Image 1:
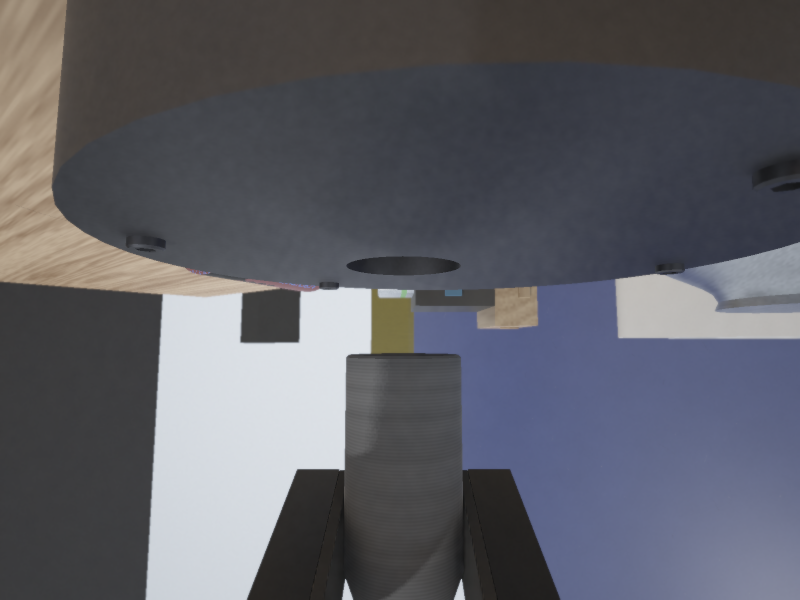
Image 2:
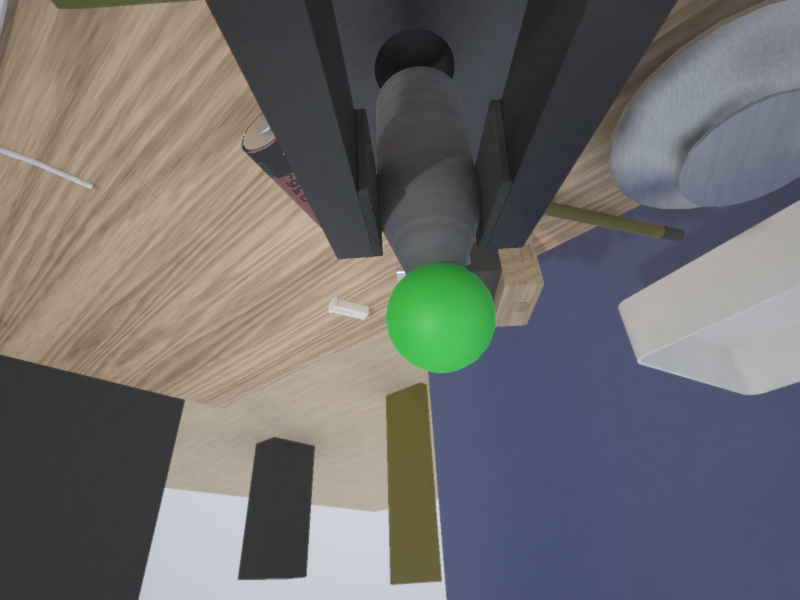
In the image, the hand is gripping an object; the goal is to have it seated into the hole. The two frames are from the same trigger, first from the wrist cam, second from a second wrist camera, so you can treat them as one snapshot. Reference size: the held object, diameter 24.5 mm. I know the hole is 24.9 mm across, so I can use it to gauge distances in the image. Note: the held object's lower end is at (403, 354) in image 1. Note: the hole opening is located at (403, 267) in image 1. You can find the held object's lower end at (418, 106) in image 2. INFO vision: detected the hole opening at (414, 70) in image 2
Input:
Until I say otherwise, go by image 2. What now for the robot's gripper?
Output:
It's lined up and straight, so guide it straight in.

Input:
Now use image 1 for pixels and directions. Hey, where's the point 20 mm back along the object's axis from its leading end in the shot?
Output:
(403, 450)

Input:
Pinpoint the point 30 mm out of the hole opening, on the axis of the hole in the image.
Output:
(403, 407)

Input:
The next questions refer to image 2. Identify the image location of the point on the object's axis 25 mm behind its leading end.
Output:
(424, 165)

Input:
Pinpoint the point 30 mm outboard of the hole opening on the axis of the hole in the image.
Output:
(420, 131)

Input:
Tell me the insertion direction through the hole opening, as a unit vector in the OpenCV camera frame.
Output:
[-0.04, -0.83, 0.55]

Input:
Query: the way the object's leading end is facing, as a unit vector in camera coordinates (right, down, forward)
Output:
[-0.04, -0.83, 0.55]

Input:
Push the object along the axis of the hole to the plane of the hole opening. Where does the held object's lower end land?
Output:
(414, 70)

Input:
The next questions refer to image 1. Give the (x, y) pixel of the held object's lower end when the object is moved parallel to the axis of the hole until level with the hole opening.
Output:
(403, 267)
